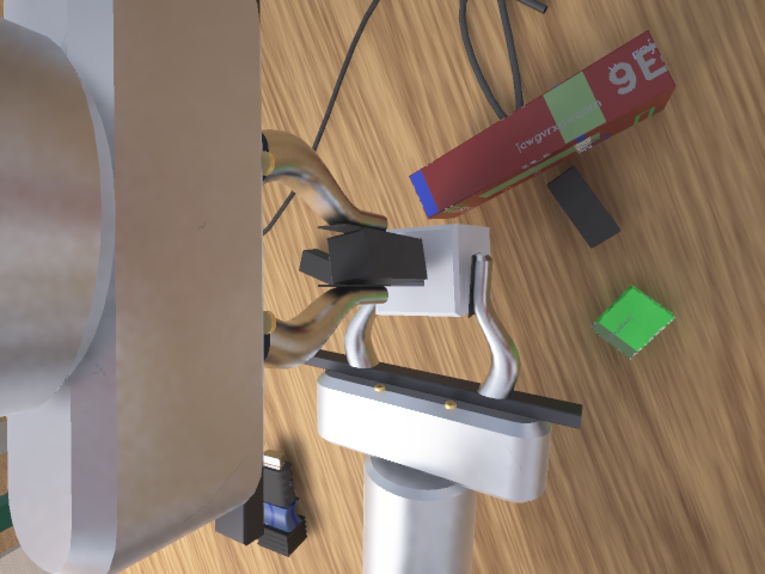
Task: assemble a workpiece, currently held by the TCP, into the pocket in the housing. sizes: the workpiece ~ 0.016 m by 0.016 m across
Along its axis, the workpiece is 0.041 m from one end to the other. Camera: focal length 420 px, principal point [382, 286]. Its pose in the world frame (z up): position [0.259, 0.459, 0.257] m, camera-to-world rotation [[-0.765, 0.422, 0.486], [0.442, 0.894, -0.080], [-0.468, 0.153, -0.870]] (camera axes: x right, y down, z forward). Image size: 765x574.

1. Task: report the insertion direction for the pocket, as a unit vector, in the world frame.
[0.03, 0.05, -1.00]
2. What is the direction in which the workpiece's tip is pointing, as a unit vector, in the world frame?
[0.01, 0.16, -0.99]
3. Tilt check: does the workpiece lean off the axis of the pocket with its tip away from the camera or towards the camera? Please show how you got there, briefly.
If it were straight, the workpiece would be seen about 25° from end-on
It's seen about 28° from end-on
Its back end leans 28 - 25 = 3° away from the camera, so its tip points towards the camera
=> Towards
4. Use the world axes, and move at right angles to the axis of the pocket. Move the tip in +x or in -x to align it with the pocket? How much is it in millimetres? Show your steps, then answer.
Move down in the image ≈ -0.6 mm, along [0.36, 0.93, 0.06]
Move away from the camera ≈ 4.6 mm, along [0.93, -0.36, 0.01]
x: -0.6 × 0.36 + 4.6 × 0.93 = 4.1 mm
=> 4.1 mm +x
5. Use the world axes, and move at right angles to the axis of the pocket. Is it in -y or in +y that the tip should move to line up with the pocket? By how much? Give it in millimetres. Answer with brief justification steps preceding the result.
Move down in the image ≈ -0.6 mm, along [0.36, 0.93, 0.06]
Move away from the camera ≈ 4.6 mm, along [0.93, -0.36, 0.01]
y: -0.6 × 0.93 + 4.6 × -0.36 = -2.2 mm
=> 2.2 mm -y
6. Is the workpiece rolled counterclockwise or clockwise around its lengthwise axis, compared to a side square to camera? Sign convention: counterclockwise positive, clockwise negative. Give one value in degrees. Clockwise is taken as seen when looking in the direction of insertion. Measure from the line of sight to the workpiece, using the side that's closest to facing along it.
+15
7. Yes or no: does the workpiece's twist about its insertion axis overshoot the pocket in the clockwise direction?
No
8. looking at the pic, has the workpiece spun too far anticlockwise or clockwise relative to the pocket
anticlockwise
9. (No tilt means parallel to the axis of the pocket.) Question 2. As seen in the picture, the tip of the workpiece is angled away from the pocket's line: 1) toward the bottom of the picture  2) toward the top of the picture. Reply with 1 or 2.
1
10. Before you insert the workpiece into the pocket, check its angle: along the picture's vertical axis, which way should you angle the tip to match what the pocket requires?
Up
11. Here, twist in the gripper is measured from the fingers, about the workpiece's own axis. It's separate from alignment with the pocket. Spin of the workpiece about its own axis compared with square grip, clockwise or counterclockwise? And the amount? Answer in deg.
8° counterclockwise
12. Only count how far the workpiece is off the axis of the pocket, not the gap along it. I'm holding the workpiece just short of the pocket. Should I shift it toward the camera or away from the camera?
I should shift it away from the camera.
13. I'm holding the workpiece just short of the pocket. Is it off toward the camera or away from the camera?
It's off toward the camera.
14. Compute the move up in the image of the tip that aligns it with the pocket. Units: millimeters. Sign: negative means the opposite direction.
+0.6
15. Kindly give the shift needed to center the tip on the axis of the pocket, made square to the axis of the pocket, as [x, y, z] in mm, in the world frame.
[4.0, -2.2, 0.0]
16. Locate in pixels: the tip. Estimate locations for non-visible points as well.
[408, 262]
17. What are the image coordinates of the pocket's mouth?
[400, 262]
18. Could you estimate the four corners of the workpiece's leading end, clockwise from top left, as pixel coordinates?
[390, 248], [421, 241], [426, 277], [395, 283]
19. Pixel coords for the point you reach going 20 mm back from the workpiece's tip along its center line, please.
[381, 260]
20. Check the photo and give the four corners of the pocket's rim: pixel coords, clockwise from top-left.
[377, 239], [421, 236], [424, 286], [380, 286]
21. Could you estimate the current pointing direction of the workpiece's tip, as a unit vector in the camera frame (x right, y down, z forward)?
[0.53, 0.00, 0.85]
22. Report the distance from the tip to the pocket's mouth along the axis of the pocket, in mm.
2.6
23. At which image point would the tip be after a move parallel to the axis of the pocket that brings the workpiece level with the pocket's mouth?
[410, 262]
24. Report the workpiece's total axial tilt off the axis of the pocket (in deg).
7
